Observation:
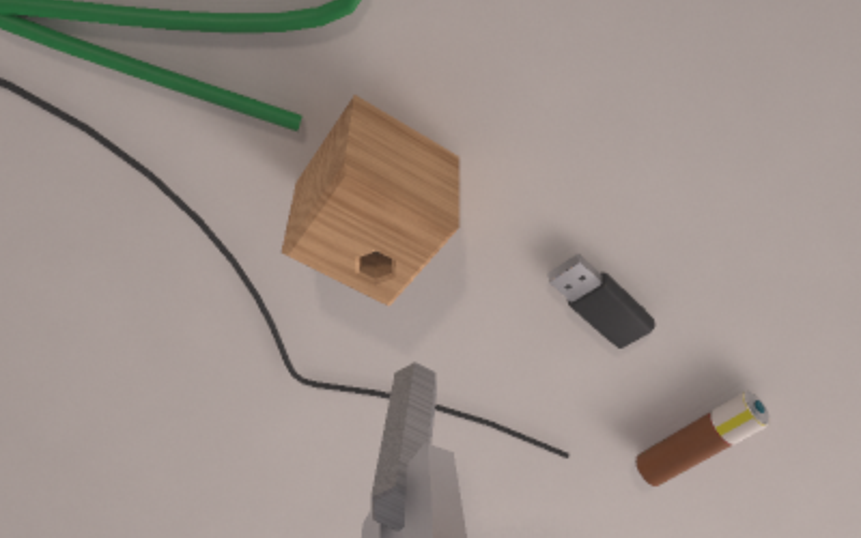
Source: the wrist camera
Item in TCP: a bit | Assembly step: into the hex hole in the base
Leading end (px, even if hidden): [416, 381]
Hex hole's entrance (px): [375, 267]
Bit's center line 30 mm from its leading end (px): [401, 477]
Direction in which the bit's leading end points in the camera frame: [0.10, -0.53, 0.84]
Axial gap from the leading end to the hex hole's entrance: 68 mm
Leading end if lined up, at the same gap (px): [355, 472]
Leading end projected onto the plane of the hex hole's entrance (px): [425, 172]
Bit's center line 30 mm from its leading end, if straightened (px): [409, 514]

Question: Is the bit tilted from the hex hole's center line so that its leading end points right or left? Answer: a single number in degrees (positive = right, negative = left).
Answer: 4

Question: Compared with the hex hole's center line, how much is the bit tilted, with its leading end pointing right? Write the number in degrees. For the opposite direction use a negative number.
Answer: 4

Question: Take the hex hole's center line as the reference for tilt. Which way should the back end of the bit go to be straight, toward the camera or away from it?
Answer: Away from the camera, by 17°.

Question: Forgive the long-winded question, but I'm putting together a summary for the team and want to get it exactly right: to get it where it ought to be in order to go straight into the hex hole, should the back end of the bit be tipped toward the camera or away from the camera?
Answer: Away

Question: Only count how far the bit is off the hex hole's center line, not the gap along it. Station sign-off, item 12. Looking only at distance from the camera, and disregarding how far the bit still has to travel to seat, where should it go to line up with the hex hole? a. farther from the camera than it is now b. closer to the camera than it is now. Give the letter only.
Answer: a

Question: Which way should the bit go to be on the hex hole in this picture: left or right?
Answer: left
